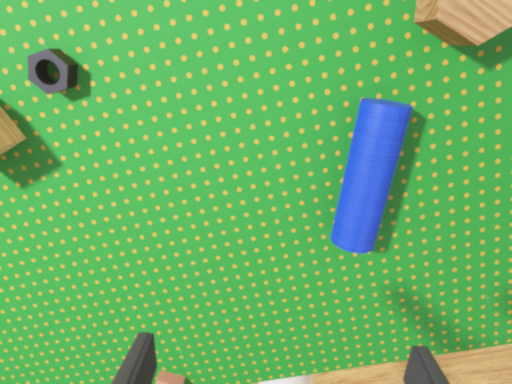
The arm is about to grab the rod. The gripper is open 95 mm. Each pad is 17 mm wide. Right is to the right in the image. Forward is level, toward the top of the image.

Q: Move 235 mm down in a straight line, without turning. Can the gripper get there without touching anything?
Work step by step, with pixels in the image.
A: Path of the gripper's tip: (280, 356) to (272, 163)
Height above the table: 216 mm to -20 mm
After 216 mm, a finger hits the table at (325, 163).
Answer: No.
